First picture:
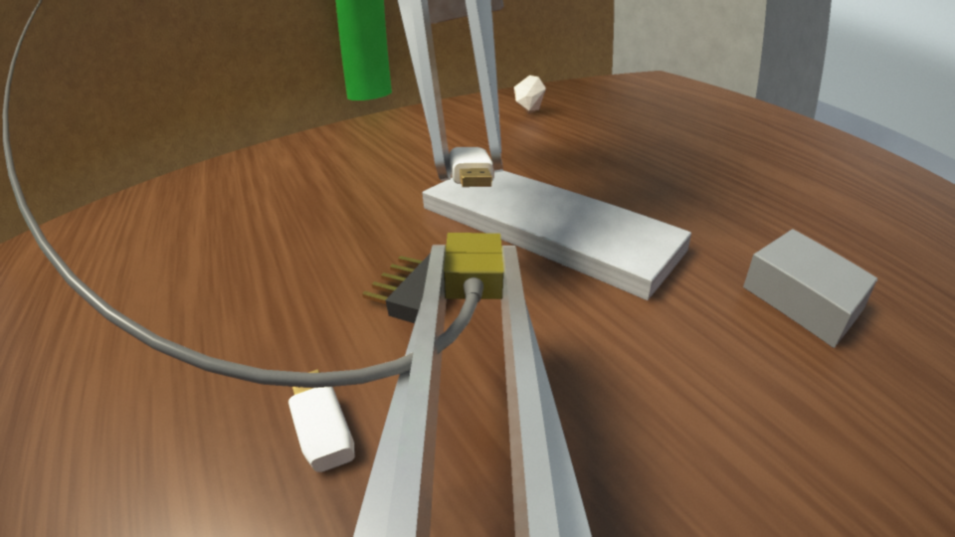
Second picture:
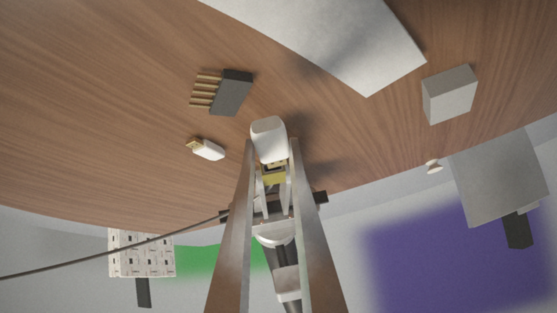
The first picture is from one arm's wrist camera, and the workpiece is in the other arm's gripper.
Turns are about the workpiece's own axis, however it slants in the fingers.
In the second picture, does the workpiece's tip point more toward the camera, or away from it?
Away

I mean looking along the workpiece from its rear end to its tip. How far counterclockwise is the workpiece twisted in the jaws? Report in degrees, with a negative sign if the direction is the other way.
11

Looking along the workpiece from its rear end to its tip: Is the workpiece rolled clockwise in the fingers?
No

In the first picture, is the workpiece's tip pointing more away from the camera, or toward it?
Toward
